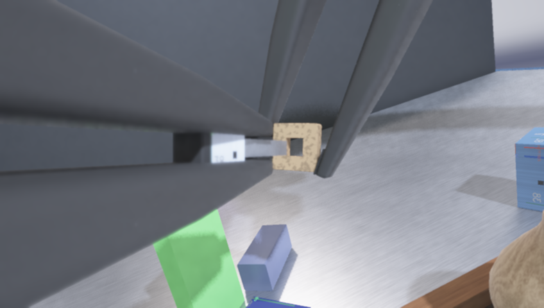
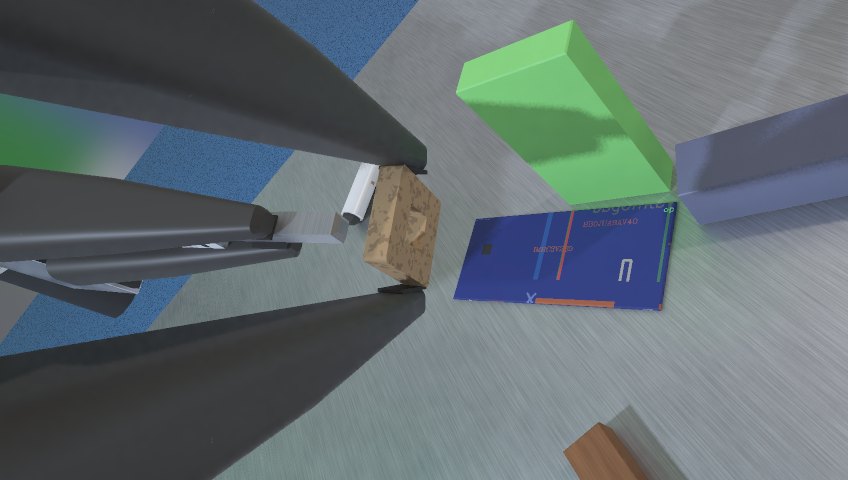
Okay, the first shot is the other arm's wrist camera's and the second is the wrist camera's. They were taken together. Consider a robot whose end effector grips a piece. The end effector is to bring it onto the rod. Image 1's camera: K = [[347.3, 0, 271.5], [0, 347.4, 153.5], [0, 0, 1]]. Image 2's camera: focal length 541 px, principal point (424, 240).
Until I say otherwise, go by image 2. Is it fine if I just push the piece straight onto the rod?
No. Roll the piece 2° clockwise, as seen from its tail end. Then push it straight on.

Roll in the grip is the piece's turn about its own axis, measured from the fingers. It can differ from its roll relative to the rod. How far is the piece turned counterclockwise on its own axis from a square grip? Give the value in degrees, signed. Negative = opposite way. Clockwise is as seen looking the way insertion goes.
-20

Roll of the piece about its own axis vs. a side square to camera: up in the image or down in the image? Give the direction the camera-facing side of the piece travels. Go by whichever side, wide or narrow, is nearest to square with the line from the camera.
Up
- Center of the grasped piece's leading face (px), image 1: (294, 147)
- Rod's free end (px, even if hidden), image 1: (281, 148)
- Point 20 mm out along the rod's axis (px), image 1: (295, 148)
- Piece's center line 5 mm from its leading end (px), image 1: (297, 147)
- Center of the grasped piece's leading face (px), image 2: (393, 228)
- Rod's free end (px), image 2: (343, 227)
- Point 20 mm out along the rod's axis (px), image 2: (406, 228)
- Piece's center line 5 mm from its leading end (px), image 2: (410, 228)
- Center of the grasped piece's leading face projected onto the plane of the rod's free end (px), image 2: (342, 227)
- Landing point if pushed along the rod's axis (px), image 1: (281, 146)
